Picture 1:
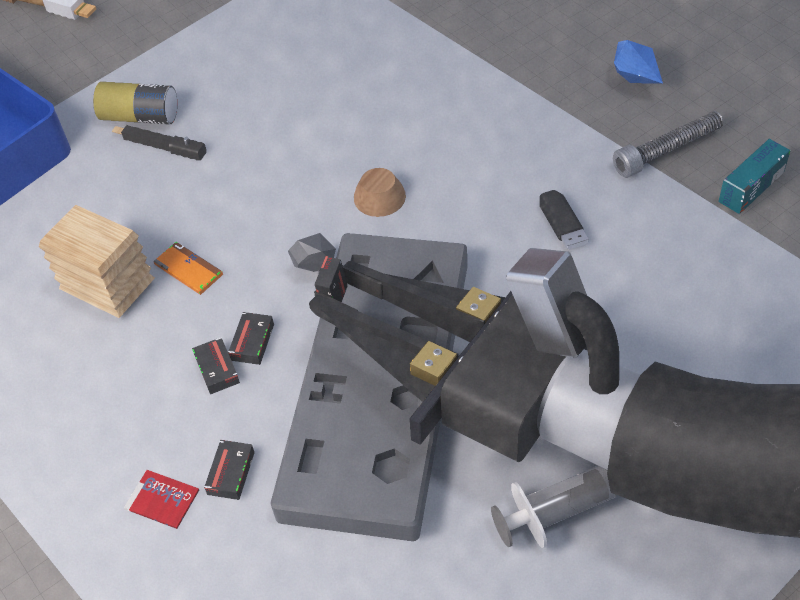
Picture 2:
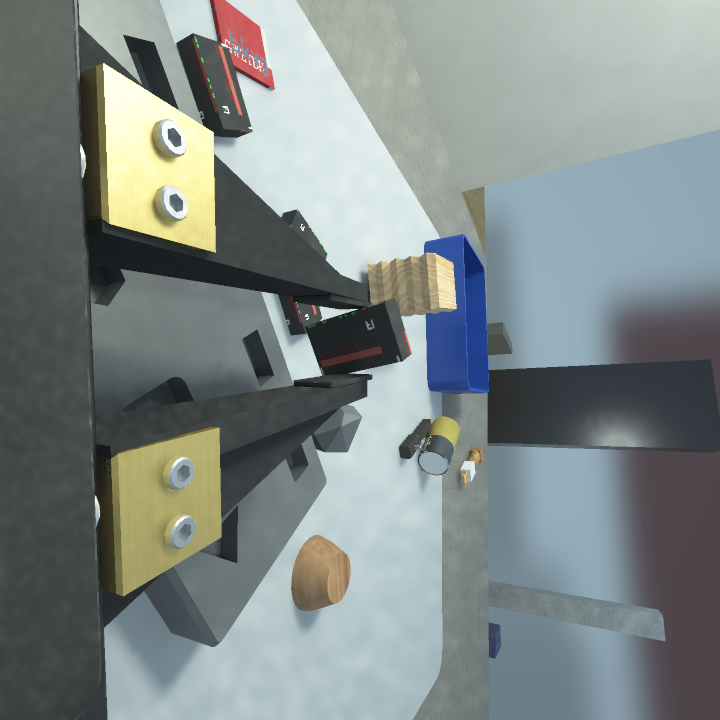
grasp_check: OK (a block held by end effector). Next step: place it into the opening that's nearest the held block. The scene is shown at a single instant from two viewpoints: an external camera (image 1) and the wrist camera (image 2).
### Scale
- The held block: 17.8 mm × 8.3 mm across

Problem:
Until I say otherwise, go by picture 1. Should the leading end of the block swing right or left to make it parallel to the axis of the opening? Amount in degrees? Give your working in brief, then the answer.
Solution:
Leading end at (335, 298)
20 mm back along its center line: (330, 280)
If it were straight, that would be at (331, 275)
The difference has a component of 1.9 px left
At about 1.9 px/mm, that's 1.9 / 1.9 = 1.0 mm
Its tail end leans asin(1.0 / 20) = 3° that way, so its leading end points right
Answer: 3° left

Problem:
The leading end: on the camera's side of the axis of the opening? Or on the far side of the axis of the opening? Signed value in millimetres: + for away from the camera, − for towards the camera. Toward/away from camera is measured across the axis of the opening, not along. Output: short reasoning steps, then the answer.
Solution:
Picture 1: leading end at (335, 298), opening at (343, 325)
Picture 2: leading end at (320, 349), opening at (258, 358)
Let g be the gap along the axis, d the offset away from picture 1's camera, and s the offset to the right in picture 1
s ≈ -2.0 mm
In picture 1 it looks 15.1 mm out along the axis: 0.6 g + 0.8 d = 15.1
In picture 2 it looks -1.1 mm across the axis (down is positive): 0.74 d + 0.67 s = -1.1
Solving: g = 24.7 mm, d = 0.3 mm
Answer: +0.3

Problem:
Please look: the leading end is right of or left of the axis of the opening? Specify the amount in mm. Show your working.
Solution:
Leading end at (335, 298), opening at (343, 325)
Gap along the axis ≈ 24.8 mm
Pushed straight in, it lands at (340, 325)
Its miss has a component of 3.6 px left
Scale that way ≈ 1.79 px/mm
Offset = 3.6 / 1.79 = 2.0 mm
Answer: 2.0 mm left

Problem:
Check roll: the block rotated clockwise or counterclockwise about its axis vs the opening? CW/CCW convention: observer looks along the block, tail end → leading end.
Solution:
clockwise

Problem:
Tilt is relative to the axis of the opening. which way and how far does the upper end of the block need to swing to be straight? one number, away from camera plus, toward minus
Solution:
+8°

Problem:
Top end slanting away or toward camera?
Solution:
toward

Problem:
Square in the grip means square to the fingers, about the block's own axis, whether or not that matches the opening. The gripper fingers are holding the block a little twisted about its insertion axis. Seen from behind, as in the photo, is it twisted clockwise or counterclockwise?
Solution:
Counterclockwise

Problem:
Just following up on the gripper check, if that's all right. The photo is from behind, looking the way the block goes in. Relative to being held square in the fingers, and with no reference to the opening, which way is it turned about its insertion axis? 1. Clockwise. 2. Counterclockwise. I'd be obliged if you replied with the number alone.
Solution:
2
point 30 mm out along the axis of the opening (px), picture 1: (338, 292)
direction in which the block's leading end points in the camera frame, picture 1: [0.09, 0.48, 0.87]
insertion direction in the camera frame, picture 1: [0.06, 0.61, 0.79]
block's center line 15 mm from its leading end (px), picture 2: (358, 339)
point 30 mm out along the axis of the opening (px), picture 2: (331, 352)
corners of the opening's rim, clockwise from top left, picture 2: (241, 339), (257, 329), (274, 375), (260, 387)
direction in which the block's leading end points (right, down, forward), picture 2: [-0.85, 0.19, 0.50]
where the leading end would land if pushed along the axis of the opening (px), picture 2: (261, 354)

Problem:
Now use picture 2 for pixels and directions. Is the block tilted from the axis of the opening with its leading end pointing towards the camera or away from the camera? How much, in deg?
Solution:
4° away

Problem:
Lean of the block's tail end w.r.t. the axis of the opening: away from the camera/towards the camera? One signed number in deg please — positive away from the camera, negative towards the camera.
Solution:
-4
